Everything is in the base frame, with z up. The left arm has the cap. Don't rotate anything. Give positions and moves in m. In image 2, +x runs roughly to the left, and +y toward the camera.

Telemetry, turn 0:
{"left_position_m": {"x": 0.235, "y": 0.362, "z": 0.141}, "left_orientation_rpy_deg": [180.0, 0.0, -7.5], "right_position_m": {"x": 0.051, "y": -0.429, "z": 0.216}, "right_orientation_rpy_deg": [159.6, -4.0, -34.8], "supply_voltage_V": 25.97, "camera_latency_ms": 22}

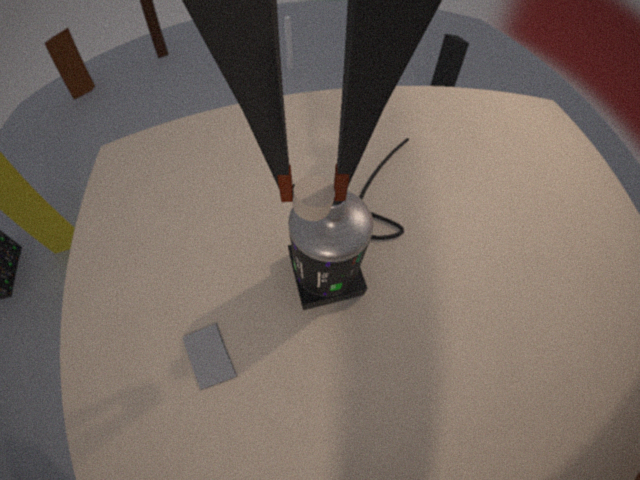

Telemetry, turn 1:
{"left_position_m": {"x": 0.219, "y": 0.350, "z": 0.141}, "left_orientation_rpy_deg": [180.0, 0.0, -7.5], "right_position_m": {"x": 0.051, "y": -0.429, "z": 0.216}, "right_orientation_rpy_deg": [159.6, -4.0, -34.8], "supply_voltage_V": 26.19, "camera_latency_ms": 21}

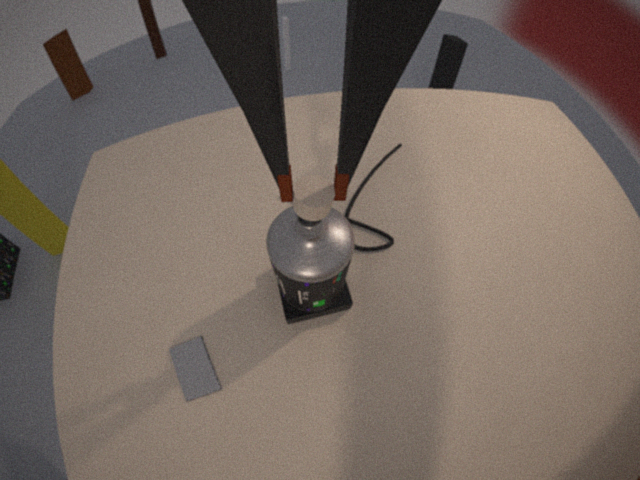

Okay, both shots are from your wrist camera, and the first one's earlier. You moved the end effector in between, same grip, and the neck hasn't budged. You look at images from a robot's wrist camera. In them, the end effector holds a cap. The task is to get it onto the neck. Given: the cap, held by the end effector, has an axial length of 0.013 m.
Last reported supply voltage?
26.19 V

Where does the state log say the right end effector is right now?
{"x": 0.051, "y": -0.429, "z": 0.216}

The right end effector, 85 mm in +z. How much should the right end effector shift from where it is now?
{"x": 0.000, "y": 0.000, "z": 0.085}

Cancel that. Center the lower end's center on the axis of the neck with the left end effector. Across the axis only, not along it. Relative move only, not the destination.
{"x": 0.001, "y": 0.000, "z": 0.000}
